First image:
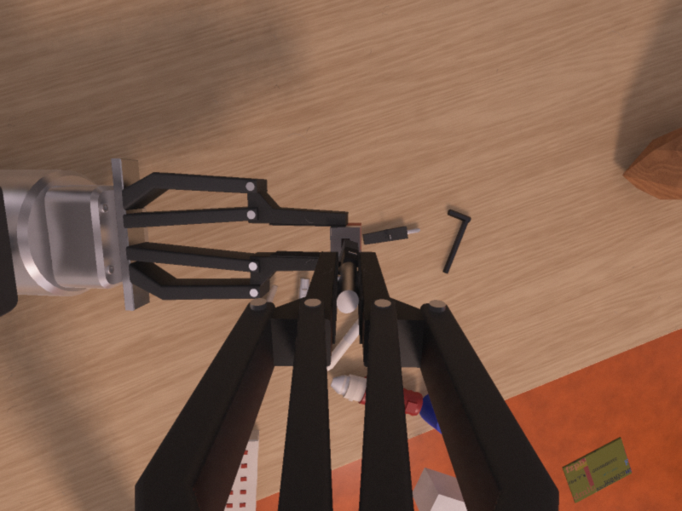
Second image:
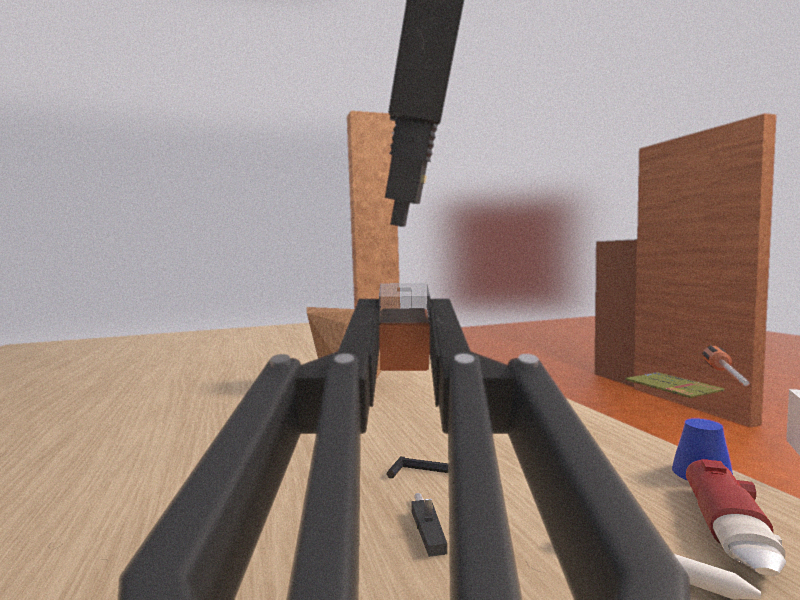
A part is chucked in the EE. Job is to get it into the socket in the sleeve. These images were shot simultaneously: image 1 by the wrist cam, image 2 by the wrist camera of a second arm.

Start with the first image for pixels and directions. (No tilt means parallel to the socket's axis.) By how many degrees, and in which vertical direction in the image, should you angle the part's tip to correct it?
11° down
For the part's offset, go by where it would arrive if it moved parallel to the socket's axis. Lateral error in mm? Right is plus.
2.1 mm
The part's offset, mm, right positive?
2.1 mm
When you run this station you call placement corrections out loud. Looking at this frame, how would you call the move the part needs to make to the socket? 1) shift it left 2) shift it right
1
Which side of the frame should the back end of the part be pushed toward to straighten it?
Left
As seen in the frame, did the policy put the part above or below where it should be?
Above
